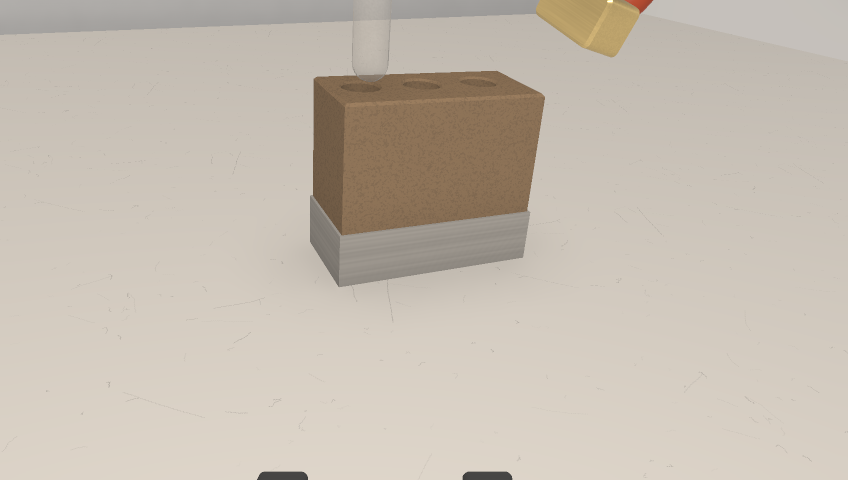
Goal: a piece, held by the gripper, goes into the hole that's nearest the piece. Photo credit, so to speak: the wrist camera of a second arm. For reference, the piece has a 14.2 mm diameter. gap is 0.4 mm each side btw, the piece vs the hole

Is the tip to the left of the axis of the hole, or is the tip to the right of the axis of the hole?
right
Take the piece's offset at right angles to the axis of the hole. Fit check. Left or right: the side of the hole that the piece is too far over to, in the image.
Right
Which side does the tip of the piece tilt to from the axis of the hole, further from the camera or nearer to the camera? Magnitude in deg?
0°
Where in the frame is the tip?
(369, 81)
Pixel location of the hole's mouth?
(360, 86)
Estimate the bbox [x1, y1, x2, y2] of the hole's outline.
[340, 81, 379, 91]
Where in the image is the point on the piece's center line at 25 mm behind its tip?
(372, 14)
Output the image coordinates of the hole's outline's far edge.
(360, 81)
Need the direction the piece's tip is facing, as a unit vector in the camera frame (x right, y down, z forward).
[-0.08, 0.89, 0.46]
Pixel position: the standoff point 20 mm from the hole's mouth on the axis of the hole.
(362, 33)
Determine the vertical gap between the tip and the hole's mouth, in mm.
1.6 mm
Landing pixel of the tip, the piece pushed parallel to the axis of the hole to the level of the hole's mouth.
(369, 85)
